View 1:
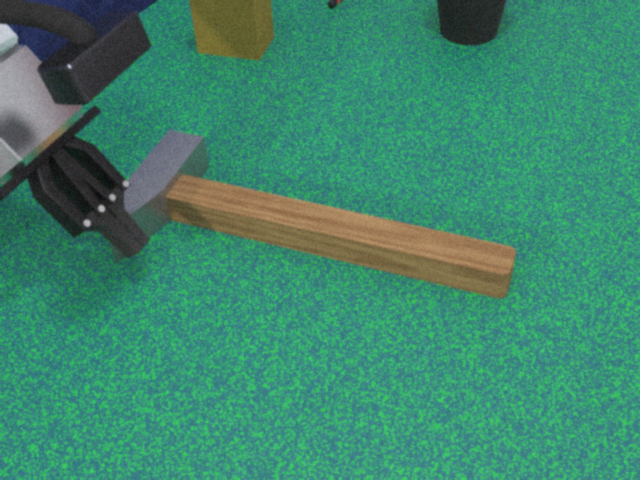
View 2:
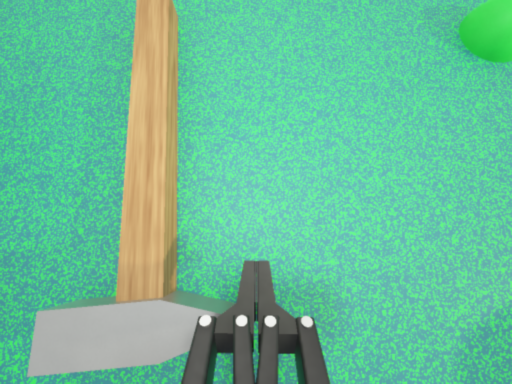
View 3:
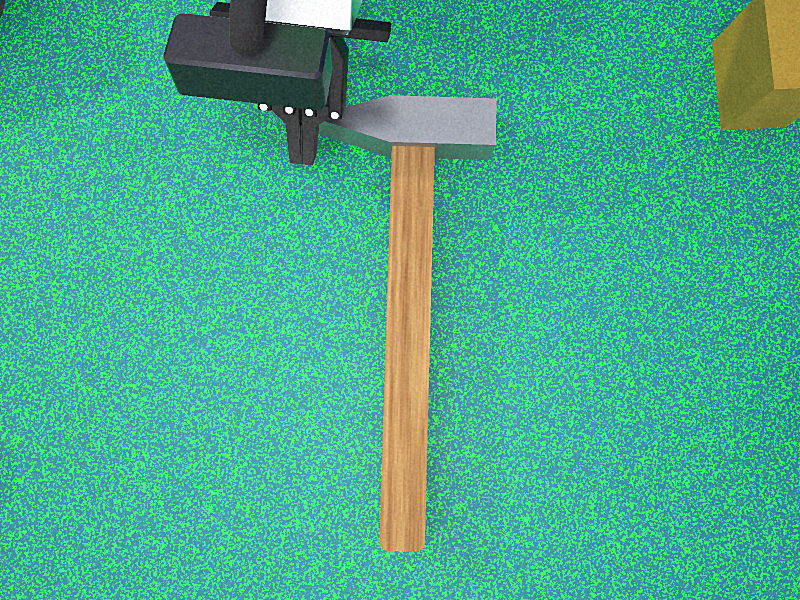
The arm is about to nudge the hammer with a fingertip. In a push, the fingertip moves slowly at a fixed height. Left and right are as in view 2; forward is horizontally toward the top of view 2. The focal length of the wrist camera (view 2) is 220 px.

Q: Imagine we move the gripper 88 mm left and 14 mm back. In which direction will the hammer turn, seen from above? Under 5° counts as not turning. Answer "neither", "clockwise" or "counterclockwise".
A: neither
